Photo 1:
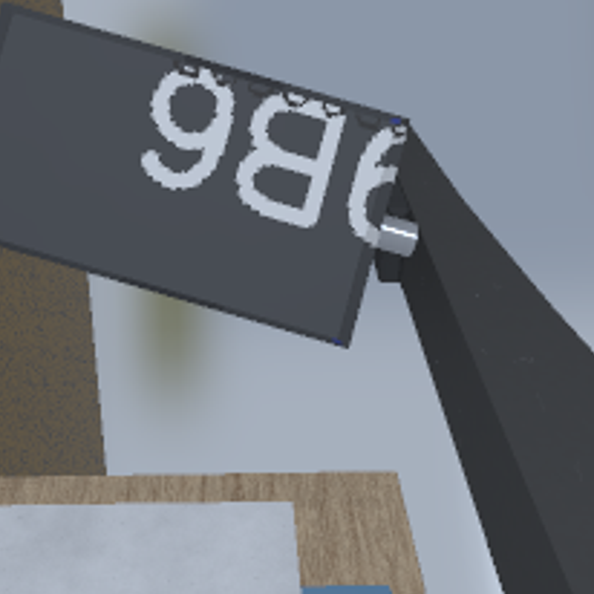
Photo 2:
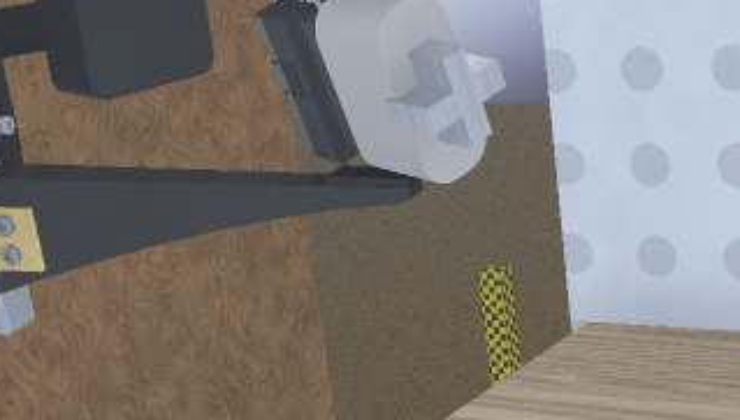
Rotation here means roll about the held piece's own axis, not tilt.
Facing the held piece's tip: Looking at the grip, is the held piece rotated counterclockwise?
Yes
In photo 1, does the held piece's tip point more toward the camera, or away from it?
Away
